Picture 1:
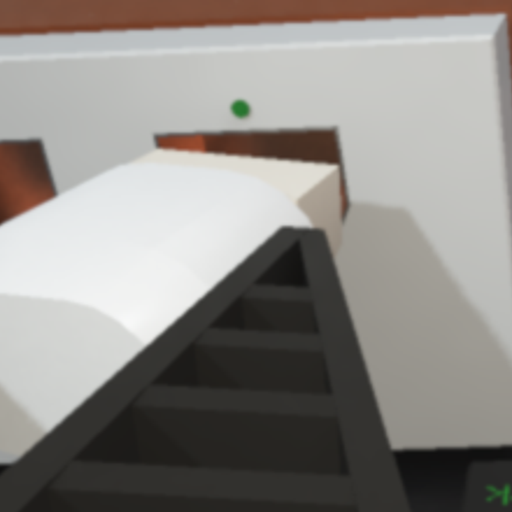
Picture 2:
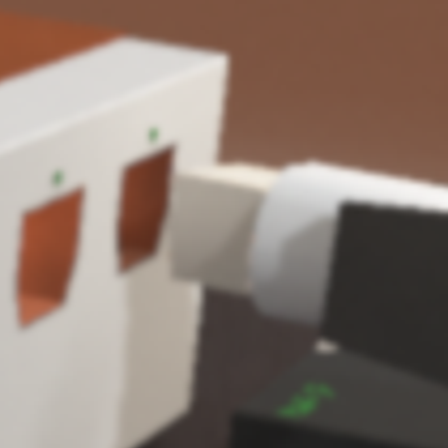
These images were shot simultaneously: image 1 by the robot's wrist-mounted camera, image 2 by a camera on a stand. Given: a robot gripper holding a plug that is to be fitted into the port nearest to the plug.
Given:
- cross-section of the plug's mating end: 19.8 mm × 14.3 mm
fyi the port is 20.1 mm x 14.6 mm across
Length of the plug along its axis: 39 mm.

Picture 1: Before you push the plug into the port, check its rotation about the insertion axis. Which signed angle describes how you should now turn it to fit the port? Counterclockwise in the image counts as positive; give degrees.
+6°

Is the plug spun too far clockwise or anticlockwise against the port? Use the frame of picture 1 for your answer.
clockwise

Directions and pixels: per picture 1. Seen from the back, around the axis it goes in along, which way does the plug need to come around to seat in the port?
Counterclockwise

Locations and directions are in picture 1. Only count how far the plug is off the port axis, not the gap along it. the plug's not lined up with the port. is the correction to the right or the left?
to the left

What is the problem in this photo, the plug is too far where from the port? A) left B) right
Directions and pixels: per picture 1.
B

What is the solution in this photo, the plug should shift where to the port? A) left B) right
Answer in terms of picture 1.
A

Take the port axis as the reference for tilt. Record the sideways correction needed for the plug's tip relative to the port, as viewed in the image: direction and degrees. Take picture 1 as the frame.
Left, 6°

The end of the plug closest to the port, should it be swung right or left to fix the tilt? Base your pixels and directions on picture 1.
It should be swung left.

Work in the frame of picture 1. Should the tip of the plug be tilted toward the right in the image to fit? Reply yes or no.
no
